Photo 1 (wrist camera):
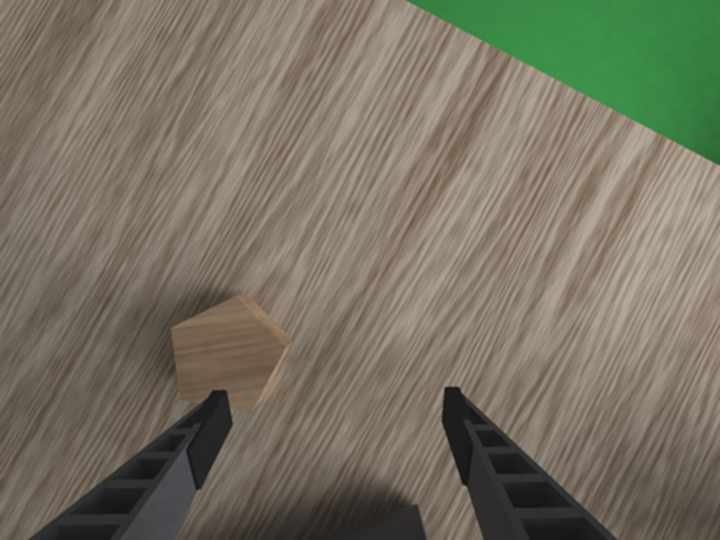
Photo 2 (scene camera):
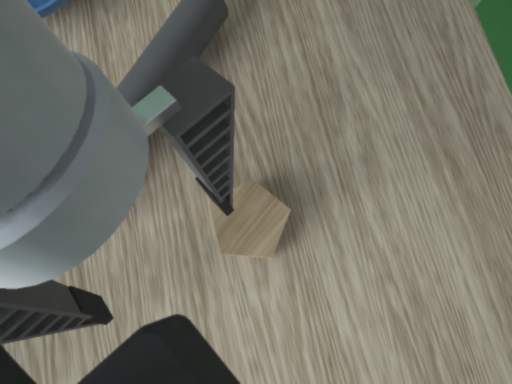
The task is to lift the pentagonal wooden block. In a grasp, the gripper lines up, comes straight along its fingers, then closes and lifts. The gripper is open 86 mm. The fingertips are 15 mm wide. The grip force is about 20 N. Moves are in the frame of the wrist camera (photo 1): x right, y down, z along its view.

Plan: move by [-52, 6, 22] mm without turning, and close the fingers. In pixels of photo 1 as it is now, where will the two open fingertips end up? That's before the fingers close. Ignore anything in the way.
[141, 399] and [321, 397]

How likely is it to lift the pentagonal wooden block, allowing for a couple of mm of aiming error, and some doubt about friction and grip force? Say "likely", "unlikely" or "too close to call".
likely
